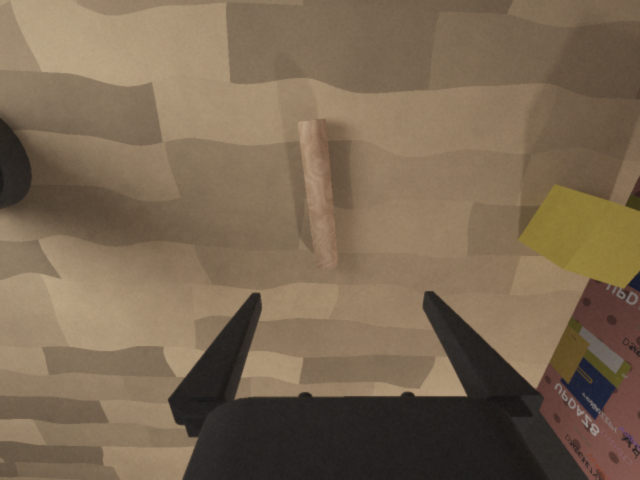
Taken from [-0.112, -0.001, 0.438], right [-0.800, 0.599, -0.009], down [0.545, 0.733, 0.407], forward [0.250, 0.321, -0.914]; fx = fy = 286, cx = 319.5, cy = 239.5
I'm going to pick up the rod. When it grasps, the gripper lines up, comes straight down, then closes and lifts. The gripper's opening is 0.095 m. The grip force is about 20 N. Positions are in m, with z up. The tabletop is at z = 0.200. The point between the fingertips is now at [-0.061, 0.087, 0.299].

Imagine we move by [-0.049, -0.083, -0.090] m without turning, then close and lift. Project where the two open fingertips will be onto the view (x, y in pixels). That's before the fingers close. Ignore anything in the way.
[260, 120] and [389, 118]

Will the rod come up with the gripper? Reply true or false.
true

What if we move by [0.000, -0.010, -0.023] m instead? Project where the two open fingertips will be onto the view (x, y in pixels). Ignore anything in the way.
[257, 269] and [404, 267]

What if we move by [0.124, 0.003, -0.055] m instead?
[170, 335] and [277, 334]

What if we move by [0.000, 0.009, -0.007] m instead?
[273, 303] and [427, 302]

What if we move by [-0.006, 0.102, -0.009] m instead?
[363, 382] and [495, 381]
